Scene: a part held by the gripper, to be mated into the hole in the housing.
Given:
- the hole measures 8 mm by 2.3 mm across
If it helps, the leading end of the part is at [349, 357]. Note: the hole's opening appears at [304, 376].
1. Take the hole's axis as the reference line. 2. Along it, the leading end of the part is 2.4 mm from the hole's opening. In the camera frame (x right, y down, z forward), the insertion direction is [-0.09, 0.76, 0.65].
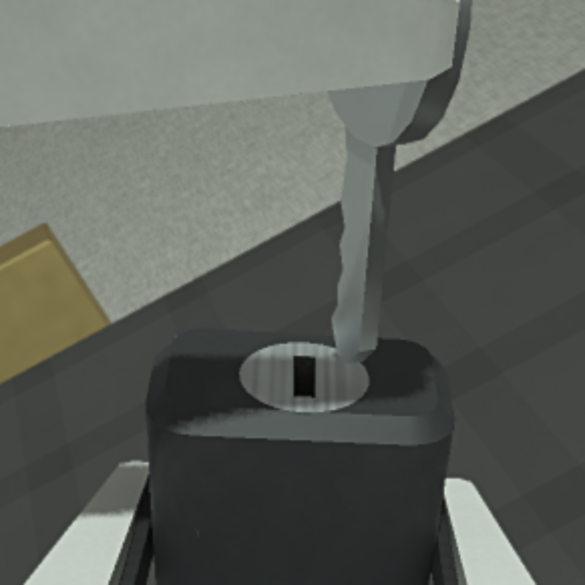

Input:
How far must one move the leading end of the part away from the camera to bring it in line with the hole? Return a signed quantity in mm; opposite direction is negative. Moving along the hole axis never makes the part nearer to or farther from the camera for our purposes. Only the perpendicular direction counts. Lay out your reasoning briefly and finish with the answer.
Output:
Leading end at [349, 357], hole at [304, 376]
Gap along the axis ≈ 2.4 mm
Pushed straight in, it lands at [348, 376]
Its miss has a component of 2.9 px away from the camera
Scale that way ≈ 5.09 px/mm
Offset = 2.9 / 5.09 = 0.6 mm
Final answer: -0.6
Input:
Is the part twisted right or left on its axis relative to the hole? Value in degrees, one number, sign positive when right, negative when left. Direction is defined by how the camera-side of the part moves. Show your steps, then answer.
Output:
Across its leading end, its midline runs from [341, 358] to [358, 356]
Matched to the hole, that would run from [340, 356] to [359, 357]
So it's rolled about 23° right
Final answer: 23
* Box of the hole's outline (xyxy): [293, 355, 315, 398]
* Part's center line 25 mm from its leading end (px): [370, 115]
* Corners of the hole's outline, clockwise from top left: [293, 355], [315, 357], [315, 398], [293, 397]
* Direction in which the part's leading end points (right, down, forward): [-0.09, 0.76, 0.65]
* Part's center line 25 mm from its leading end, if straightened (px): [370, 115]
